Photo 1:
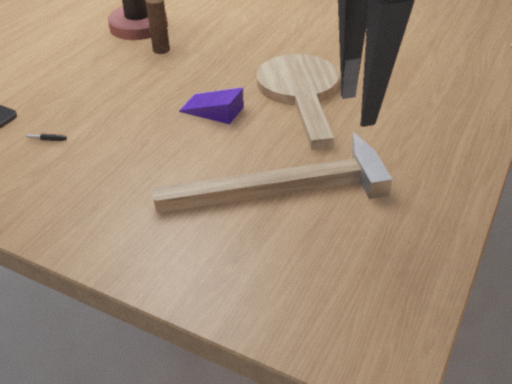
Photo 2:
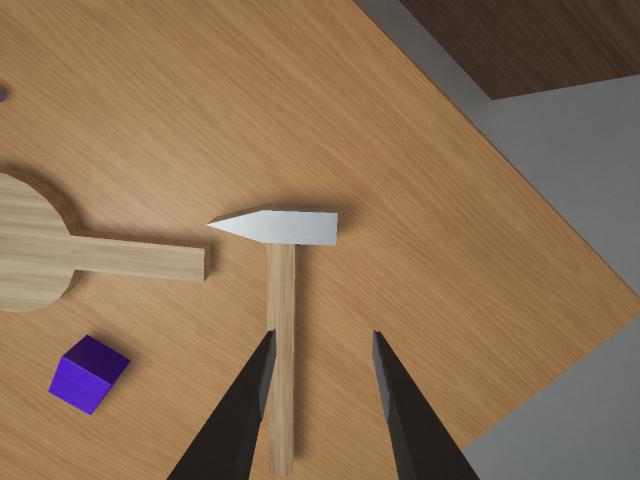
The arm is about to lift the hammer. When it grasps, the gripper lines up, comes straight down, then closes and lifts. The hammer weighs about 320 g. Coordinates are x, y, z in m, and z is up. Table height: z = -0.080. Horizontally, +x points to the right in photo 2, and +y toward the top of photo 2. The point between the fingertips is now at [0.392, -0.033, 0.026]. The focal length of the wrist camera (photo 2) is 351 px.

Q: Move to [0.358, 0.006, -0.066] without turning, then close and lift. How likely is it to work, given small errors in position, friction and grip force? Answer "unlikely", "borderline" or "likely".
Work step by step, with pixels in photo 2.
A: Open fingertips: [242, 214] and [308, 214]
Their height above the table: 0.014 m
Way in: a finger hits the hammer at [308, 211].
Answer: unlikely

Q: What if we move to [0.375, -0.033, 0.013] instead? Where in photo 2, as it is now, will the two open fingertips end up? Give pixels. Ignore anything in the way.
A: [246, 326] and [335, 327]

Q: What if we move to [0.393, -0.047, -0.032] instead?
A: [290, 307] and [361, 307]

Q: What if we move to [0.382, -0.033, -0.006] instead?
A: [266, 307] and [347, 308]
